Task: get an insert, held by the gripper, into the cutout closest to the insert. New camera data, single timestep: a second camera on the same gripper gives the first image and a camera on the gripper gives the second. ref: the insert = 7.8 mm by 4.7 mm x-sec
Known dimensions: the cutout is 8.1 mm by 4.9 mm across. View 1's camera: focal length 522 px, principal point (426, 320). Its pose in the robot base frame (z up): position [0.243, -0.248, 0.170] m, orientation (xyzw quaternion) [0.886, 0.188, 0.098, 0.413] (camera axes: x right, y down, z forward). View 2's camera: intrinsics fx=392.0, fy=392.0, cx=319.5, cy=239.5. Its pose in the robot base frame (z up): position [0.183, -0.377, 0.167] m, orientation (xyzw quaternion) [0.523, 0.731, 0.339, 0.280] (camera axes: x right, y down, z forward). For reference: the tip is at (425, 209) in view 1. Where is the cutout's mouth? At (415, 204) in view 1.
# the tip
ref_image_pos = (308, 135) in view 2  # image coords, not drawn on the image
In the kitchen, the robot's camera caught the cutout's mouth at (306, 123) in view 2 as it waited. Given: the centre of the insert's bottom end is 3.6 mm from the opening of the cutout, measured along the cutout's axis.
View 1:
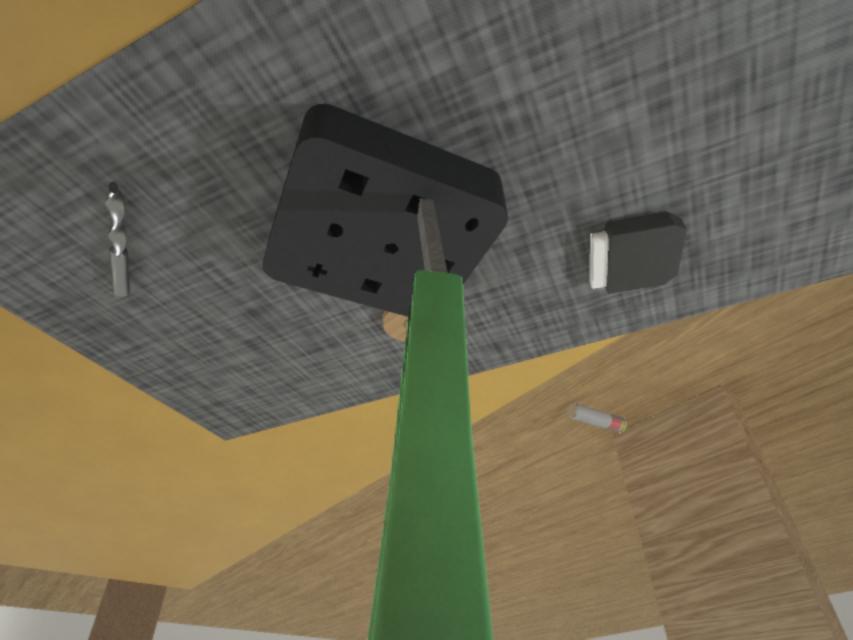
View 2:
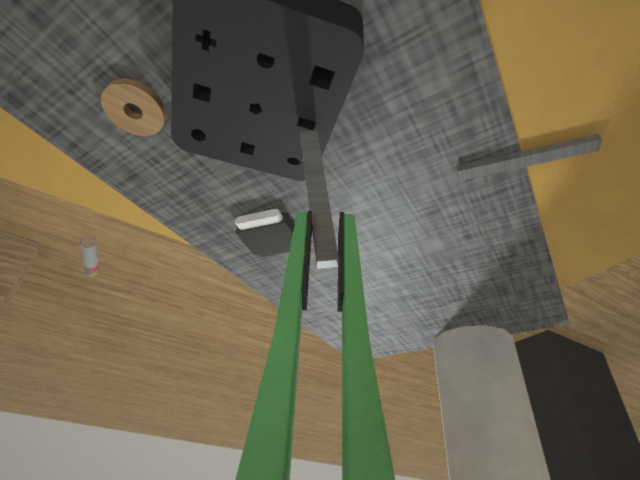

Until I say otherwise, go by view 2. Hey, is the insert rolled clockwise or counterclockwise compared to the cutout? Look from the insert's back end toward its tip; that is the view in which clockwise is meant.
Counterclockwise

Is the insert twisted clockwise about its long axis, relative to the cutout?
No

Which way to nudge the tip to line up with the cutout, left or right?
Left

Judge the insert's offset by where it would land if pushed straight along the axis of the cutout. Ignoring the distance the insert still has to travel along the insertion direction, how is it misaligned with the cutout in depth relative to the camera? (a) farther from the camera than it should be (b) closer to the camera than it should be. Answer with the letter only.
a

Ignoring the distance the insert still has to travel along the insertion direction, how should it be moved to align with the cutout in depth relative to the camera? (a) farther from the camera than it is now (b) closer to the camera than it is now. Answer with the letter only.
b

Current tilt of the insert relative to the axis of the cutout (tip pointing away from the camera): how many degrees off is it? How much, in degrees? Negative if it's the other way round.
-1

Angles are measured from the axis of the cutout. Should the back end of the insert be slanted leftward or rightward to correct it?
It should be slanted leftward.
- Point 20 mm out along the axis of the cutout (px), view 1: (415, 241)
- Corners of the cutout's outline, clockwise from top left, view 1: (413, 194), (425, 198), (416, 214), (404, 210)
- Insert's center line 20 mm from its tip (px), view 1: (430, 238)
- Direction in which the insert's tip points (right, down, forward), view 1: [-0.09, -0.65, 0.75]
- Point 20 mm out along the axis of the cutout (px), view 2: (302, 152)
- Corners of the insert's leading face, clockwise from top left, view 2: (300, 131), (317, 130), (317, 138), (300, 139)
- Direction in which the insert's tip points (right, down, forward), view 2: [-0.11, -0.81, 0.57]
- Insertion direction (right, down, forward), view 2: [0.05, -0.79, 0.61]
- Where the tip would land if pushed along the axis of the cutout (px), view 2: (309, 130)
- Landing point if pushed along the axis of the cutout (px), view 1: (425, 202)

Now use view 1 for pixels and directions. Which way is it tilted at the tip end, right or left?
left
